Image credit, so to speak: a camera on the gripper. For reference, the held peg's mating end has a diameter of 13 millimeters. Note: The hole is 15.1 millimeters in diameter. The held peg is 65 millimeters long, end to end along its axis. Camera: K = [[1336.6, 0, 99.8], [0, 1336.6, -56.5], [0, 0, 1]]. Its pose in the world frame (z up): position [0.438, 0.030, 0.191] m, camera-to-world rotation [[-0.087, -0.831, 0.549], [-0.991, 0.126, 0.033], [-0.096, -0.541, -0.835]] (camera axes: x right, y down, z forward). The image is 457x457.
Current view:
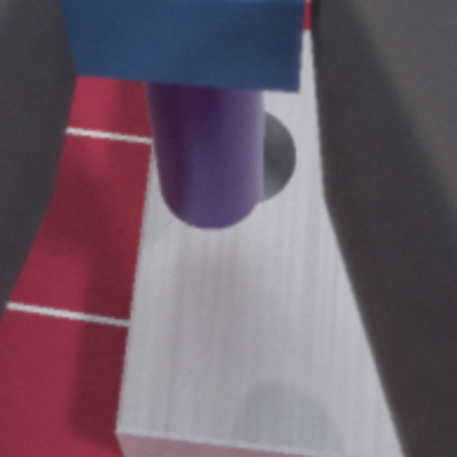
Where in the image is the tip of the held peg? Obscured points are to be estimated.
(211, 186)
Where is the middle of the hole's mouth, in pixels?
(242, 154)
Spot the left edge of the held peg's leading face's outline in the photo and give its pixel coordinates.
(175, 187)
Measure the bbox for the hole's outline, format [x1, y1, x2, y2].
[189, 106, 296, 205]
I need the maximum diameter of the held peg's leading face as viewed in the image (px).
73
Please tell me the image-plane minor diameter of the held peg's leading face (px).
68
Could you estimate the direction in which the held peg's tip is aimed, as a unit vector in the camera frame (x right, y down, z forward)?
[0.10, 0.54, 0.84]
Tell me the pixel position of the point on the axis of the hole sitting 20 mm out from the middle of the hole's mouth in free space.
(241, 90)
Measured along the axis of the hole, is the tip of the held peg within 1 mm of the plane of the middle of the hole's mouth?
no
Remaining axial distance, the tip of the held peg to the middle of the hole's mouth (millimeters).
15.9 mm
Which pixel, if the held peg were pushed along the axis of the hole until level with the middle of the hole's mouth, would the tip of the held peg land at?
(214, 231)
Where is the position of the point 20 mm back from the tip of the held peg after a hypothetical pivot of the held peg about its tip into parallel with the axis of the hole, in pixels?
(206, 118)
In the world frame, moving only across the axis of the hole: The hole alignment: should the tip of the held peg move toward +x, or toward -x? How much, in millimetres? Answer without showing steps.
10.7 mm +x
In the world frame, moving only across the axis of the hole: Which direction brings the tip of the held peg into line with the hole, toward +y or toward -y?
-y
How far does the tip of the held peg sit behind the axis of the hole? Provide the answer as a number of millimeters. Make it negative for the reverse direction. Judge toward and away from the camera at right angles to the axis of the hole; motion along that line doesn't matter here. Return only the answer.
-11.2
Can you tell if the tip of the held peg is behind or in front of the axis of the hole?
in front
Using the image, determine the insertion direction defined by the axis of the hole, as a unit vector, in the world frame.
[0.00, 0.00, -1.00]
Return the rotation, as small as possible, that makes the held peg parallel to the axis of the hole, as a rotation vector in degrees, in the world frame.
[0, 0, 0]
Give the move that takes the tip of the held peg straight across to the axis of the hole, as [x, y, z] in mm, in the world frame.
[10.7, -5.4, 0.0]
